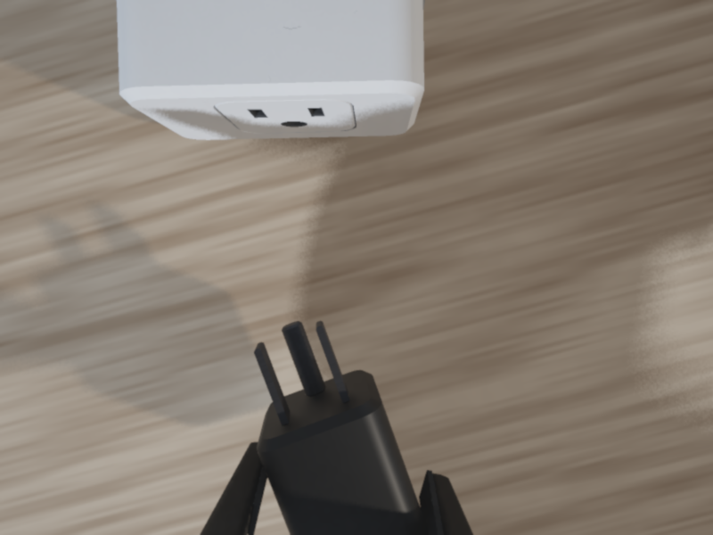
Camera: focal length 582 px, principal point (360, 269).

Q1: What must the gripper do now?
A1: Swing the held charger's rear end 19° left and 3° toward the camera, pivoting on its leading end. Turn it 5° counterclockwise, as seen from its rear end. Shift the held charger 1.2 mm right and 11.4 mm away from the camera. Then slide it straight in.
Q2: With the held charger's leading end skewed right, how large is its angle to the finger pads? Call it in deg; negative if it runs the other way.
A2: -31
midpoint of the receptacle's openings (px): (290, 118)
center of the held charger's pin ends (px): (289, 329)
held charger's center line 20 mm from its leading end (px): (322, 417)
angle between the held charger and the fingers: 80°
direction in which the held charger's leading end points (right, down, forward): [-0.33, -0.94, -0.11]
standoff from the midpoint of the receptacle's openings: 46.1 mm
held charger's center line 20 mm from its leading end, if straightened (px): (291, 425)
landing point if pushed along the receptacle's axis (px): (284, 105)
